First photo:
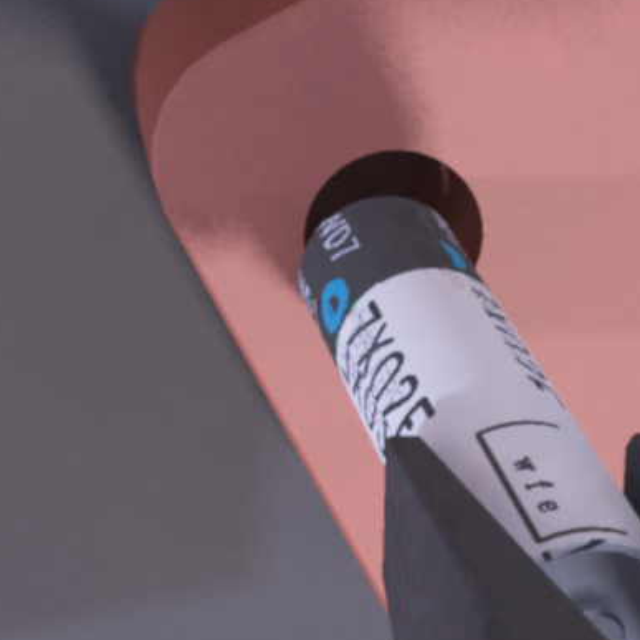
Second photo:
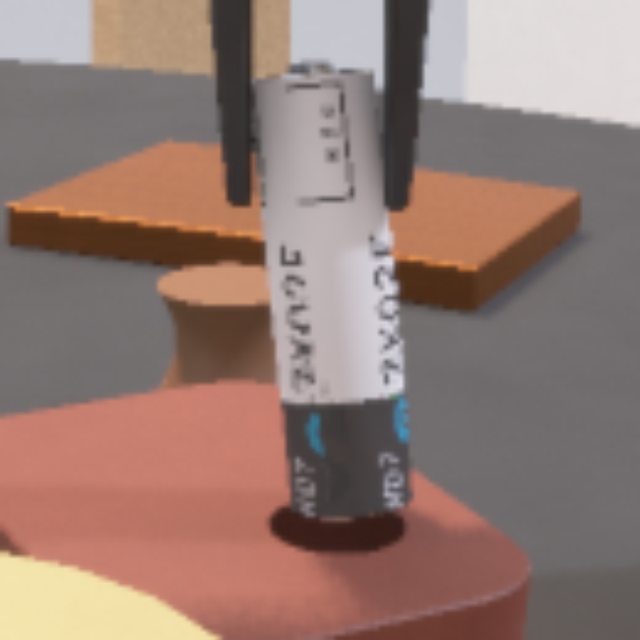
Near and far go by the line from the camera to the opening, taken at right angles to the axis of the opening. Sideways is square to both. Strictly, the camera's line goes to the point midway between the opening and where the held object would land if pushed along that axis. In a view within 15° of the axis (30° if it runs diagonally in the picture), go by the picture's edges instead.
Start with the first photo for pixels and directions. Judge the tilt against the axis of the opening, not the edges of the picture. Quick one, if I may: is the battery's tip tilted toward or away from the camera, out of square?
Toward
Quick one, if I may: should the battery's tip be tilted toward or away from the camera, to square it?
Away
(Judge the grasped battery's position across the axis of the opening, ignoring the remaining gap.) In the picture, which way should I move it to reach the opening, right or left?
right
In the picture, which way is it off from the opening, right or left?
left
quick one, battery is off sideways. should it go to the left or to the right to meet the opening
to the right
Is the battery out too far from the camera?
Yes
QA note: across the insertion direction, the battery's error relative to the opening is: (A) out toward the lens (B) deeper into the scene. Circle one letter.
B
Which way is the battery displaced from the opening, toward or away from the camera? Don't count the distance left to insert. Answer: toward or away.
away
